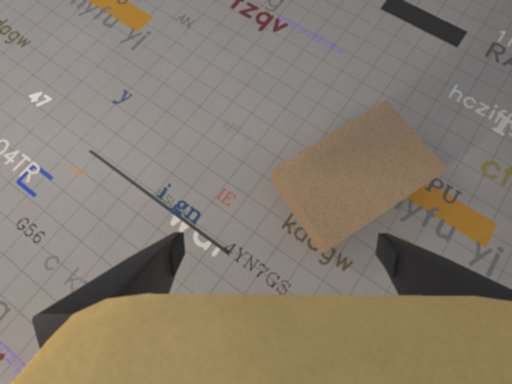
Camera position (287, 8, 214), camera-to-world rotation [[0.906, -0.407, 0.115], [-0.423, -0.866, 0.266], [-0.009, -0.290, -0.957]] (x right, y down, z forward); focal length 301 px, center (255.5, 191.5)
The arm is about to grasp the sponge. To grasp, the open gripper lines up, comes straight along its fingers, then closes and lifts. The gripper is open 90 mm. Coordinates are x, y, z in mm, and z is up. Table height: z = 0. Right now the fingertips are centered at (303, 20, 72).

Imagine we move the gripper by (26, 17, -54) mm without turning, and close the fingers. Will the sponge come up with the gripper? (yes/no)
no

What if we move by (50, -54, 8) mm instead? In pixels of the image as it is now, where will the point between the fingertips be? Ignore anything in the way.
(448, 307)

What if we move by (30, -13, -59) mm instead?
(323, 253)
